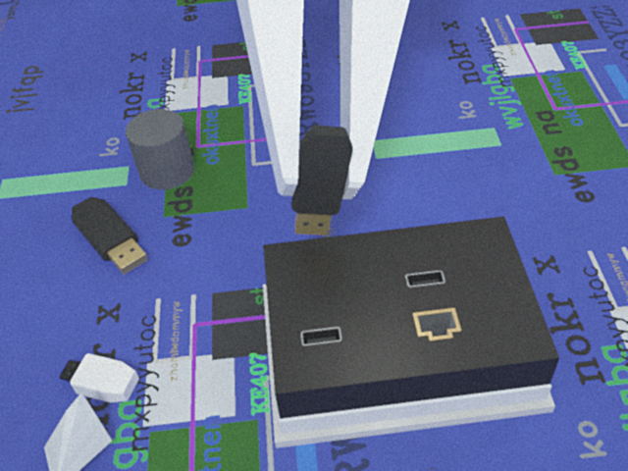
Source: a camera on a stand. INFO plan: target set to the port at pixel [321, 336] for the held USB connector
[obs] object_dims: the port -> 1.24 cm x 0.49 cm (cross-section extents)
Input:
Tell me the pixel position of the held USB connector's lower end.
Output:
(310, 230)
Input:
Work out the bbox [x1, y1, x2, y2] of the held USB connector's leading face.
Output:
[294, 225, 327, 236]
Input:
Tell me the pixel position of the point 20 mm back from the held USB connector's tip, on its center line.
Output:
(318, 190)
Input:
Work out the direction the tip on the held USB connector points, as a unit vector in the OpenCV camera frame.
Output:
[-0.14, 0.68, 0.72]
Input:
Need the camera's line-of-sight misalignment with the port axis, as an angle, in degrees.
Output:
34
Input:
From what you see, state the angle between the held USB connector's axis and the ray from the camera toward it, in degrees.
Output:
44
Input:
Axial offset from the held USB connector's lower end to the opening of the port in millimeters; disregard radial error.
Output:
7.0 mm
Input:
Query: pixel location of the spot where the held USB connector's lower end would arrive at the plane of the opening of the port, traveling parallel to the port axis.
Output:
(312, 243)
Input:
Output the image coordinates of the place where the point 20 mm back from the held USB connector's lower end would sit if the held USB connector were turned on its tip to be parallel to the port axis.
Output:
(307, 191)
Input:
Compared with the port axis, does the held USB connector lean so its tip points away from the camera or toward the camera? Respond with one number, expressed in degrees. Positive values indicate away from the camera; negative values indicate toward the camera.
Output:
-1
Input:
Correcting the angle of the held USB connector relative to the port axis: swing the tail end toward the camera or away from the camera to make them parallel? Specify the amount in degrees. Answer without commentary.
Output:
1 degree toward
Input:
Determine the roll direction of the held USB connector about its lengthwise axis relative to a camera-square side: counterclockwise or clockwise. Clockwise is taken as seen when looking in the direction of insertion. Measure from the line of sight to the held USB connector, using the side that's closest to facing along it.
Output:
counterclockwise
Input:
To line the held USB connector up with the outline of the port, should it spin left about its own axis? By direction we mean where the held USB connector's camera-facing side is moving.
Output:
no
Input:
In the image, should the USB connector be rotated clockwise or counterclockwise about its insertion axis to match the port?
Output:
counterclockwise
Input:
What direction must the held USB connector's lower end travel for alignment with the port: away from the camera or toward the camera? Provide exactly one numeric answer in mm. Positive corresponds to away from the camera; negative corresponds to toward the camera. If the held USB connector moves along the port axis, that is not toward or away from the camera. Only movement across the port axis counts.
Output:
-41.2
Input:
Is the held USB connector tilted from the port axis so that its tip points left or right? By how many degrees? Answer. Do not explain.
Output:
11 degrees left
